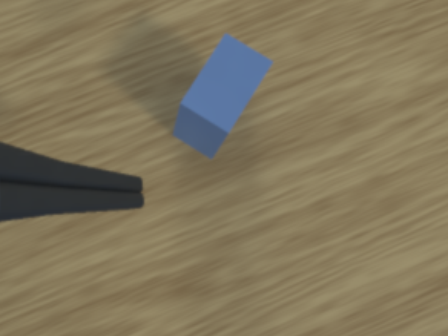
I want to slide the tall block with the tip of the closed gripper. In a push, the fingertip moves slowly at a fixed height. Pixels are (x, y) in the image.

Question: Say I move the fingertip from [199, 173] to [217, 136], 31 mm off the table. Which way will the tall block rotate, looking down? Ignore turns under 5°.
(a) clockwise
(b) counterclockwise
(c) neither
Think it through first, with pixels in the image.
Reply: In the image, it goes mostly up.
The center of mass is at [218, 102]. Projected to the push's height, it's at [215, 107].
The push's line passes right of the center of mass.
Pushing up, right of the center of mass, turns it counterclockwise.
Answer: b
